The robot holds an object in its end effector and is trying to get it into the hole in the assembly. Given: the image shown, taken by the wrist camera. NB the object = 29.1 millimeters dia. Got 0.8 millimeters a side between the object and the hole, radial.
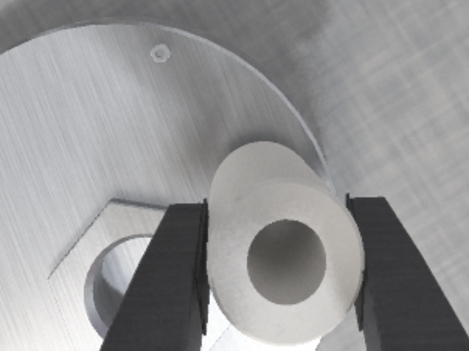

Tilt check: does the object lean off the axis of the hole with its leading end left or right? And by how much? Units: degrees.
2 degrees left
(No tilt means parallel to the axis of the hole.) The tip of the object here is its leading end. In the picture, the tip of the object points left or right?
left
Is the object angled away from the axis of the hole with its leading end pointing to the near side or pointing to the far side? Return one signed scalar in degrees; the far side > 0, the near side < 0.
10
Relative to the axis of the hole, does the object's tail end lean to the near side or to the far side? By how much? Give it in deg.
10 degrees to the near side
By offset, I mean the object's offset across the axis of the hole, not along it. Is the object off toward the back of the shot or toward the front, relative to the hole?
Toward the front
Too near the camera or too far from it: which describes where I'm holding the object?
Too near the camera.
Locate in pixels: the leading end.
(263, 196)
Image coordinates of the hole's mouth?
(145, 294)
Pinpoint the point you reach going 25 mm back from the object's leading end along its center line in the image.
(272, 222)
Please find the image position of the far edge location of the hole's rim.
(135, 348)
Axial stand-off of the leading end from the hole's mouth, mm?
5 mm
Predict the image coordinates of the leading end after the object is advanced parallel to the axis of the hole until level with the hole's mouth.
(262, 189)
